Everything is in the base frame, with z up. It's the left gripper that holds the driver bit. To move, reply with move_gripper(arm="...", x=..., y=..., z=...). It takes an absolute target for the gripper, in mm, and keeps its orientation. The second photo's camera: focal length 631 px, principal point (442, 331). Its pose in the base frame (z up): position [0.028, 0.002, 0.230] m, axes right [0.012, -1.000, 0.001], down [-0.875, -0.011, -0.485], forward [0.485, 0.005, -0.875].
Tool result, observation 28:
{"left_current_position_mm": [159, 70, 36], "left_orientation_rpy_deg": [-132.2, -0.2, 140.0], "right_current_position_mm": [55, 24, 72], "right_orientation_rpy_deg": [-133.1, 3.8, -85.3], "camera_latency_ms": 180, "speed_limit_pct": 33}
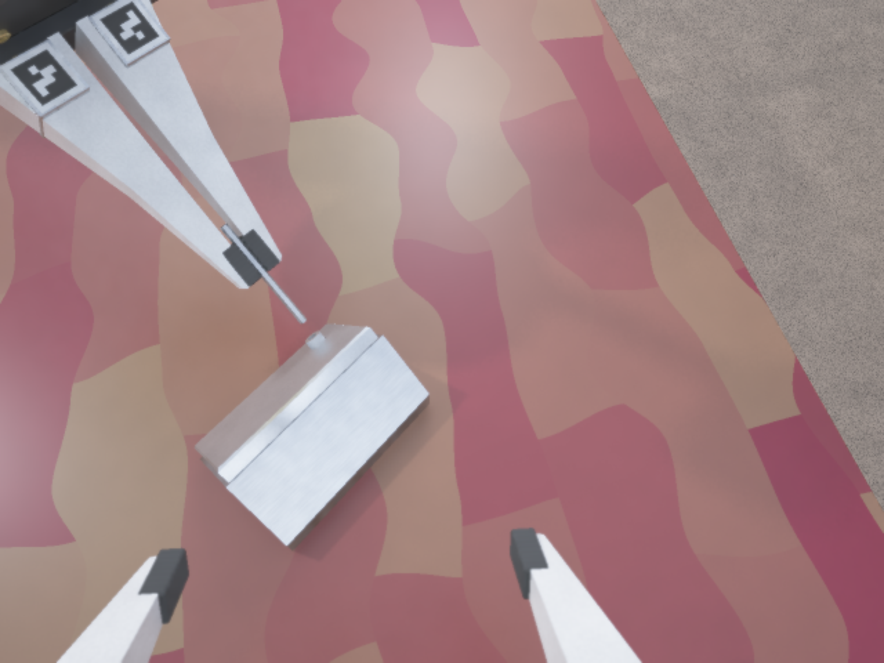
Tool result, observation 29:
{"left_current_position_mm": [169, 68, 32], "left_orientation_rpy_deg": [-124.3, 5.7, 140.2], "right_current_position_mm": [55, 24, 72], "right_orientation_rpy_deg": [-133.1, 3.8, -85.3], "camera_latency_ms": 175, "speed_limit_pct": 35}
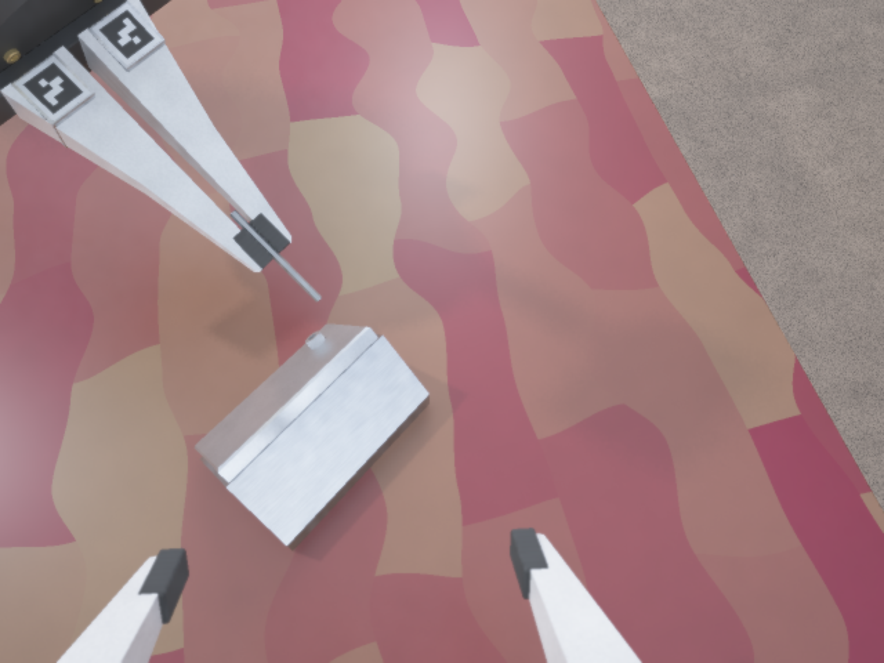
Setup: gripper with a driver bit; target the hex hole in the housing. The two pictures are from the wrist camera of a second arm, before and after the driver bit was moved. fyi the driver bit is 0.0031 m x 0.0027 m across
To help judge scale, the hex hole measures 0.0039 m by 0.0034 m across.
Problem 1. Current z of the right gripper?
72

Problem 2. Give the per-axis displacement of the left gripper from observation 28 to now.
[10, -2, -4]
